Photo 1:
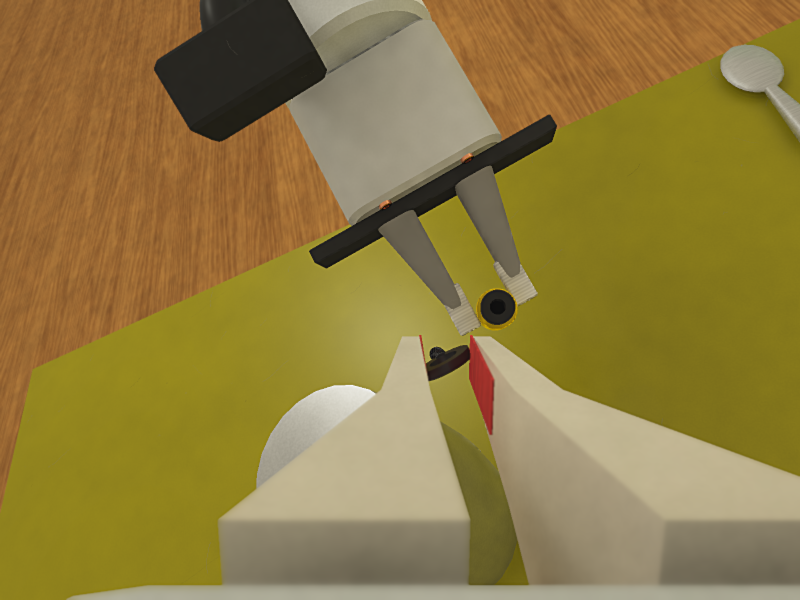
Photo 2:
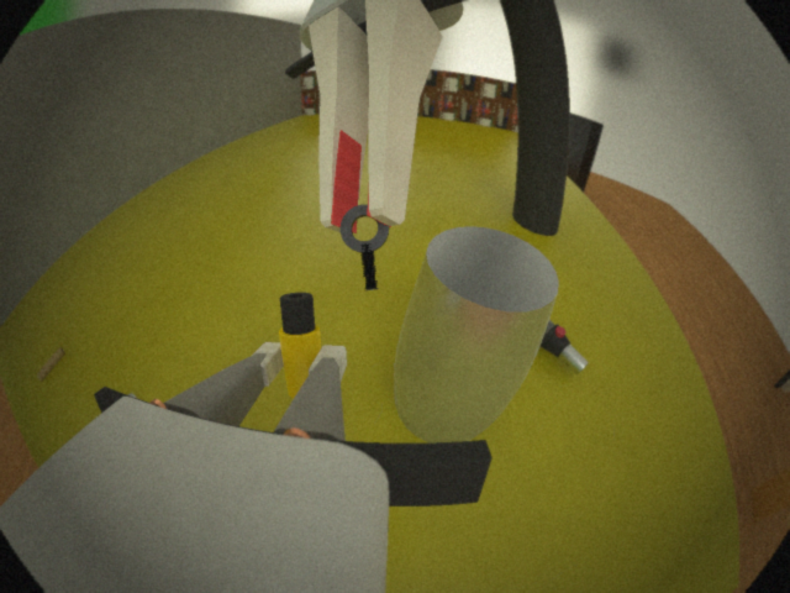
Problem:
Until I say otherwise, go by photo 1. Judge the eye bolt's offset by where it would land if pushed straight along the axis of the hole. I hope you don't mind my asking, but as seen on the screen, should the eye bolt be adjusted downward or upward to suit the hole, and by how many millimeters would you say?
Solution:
Upward, 15.5 mm
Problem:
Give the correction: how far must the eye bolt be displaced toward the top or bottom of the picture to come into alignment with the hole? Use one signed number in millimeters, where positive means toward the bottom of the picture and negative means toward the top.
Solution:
-15.5 mm
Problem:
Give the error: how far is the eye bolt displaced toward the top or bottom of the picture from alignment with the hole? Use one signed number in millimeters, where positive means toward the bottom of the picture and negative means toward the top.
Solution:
+15.5 mm
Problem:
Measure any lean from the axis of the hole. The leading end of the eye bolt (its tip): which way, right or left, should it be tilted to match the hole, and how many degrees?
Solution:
Right, 11°
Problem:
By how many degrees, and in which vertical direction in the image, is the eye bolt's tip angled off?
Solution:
6° up
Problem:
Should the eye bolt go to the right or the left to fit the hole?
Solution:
It should go to the right.
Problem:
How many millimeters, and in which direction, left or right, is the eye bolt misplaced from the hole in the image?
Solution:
20.1 mm, left
